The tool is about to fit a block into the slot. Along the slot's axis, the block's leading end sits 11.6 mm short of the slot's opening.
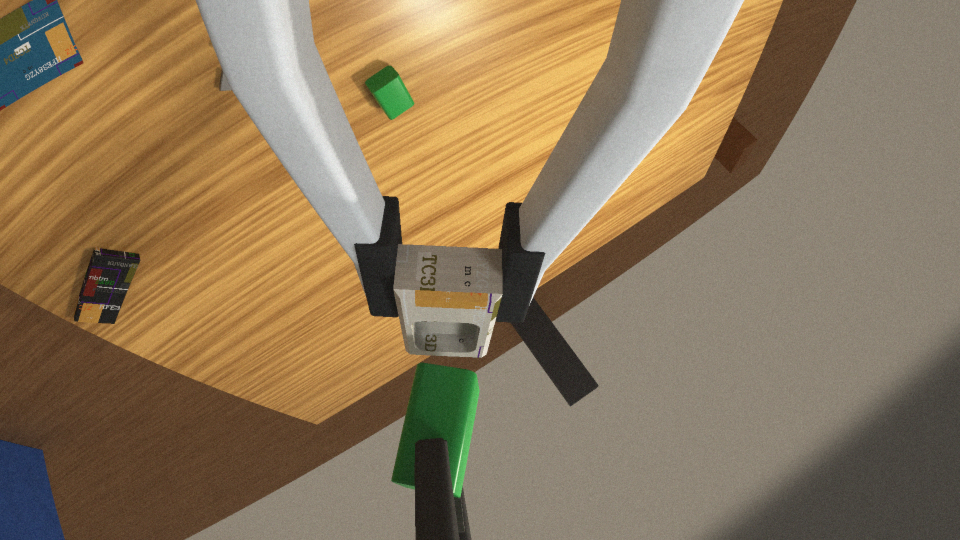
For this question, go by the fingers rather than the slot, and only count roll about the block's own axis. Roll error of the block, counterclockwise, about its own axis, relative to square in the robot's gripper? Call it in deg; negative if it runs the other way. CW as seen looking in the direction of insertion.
0
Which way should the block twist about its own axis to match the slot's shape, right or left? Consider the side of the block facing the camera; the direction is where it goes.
right
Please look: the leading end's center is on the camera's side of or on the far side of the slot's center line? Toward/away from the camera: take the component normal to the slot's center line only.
far side
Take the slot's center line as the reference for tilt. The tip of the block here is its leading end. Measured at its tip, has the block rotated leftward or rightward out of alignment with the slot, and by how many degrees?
Rightward, 9°
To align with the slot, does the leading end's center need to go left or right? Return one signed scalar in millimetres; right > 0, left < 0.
-1.9
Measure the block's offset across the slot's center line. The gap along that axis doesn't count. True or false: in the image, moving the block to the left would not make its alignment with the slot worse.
True
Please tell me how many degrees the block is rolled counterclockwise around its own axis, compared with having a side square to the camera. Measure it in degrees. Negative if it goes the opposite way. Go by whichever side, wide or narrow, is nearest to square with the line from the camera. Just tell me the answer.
9
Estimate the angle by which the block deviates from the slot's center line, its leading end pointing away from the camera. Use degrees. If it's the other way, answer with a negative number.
0
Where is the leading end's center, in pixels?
(449, 378)
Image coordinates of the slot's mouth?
(445, 338)
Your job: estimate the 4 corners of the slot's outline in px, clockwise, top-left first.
(410, 320), (481, 323), (475, 353), (415, 350)
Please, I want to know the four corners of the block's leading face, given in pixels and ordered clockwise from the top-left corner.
(415, 360), (476, 370), (480, 392), (427, 384)
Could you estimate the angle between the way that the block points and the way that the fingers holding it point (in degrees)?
16°
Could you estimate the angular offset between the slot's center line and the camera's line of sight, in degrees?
69°
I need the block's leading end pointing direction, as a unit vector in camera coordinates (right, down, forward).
[0.17, -0.86, 0.49]
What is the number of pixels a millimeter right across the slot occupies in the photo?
3.1
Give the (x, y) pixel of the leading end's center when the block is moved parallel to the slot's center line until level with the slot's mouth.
(451, 344)
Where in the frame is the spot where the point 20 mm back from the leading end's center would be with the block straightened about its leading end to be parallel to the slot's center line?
(447, 438)
